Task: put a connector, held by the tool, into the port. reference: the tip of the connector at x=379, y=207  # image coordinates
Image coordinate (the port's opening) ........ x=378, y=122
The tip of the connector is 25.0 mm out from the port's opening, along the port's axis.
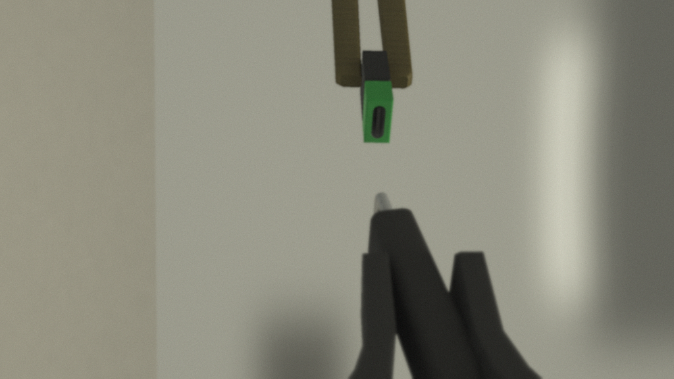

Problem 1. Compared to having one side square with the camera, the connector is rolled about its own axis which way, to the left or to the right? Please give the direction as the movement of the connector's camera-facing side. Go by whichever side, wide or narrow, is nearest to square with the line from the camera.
right
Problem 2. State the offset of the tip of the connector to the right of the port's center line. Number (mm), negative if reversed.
-2
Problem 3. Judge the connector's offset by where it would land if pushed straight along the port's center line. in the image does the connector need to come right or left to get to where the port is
right
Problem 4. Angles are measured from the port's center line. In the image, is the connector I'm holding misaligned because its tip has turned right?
No
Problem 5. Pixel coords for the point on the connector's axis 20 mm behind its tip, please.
x=409, y=281
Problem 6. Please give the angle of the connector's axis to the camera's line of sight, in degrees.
43
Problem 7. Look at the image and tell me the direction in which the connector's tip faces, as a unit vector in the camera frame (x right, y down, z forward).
[-0.21, -0.62, 0.76]
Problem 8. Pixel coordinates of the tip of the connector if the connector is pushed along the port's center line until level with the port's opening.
x=372, y=135
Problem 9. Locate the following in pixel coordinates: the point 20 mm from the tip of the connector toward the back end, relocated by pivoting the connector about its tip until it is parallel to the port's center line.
x=386, y=283
